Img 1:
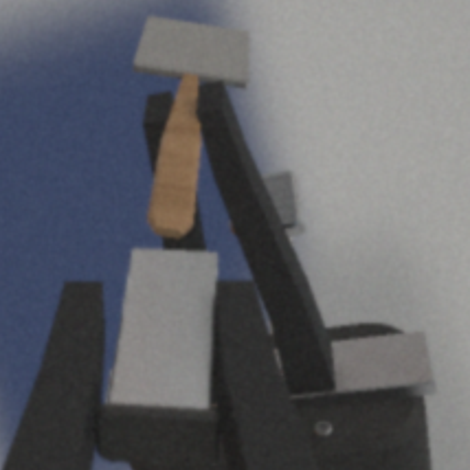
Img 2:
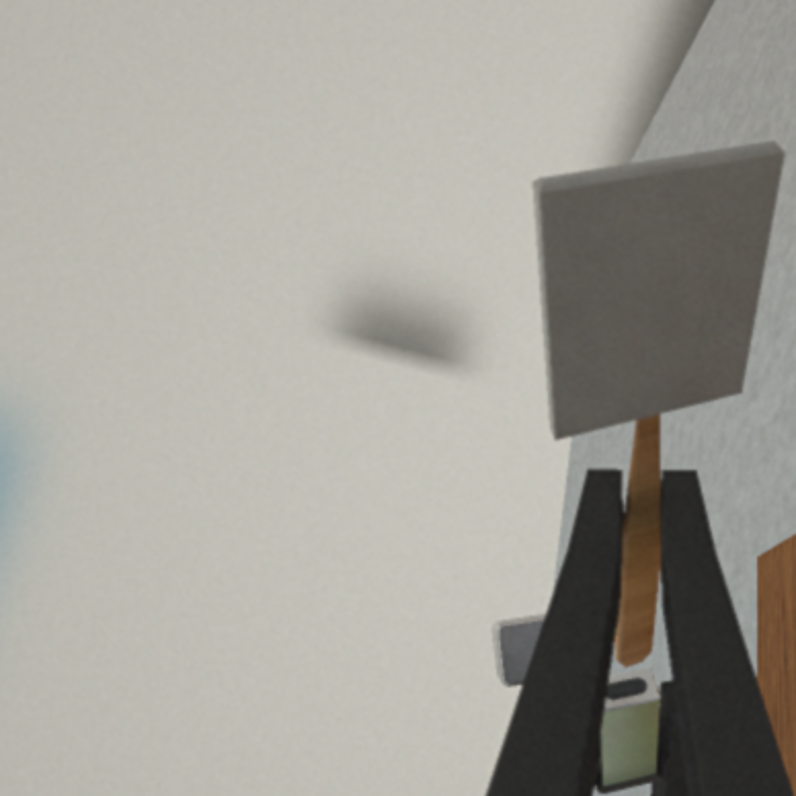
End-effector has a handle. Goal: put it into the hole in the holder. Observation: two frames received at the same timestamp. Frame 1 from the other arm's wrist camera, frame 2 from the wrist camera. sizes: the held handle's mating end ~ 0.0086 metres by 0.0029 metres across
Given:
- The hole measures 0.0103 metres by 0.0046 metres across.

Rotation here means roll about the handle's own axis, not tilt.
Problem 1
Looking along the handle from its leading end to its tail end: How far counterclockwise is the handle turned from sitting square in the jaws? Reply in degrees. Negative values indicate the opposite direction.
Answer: -22

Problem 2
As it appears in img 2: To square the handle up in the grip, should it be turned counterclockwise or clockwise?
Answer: Clockwise

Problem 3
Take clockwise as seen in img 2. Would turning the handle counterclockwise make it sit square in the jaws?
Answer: No

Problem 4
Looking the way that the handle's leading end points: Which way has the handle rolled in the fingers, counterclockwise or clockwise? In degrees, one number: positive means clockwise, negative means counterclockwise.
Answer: -22
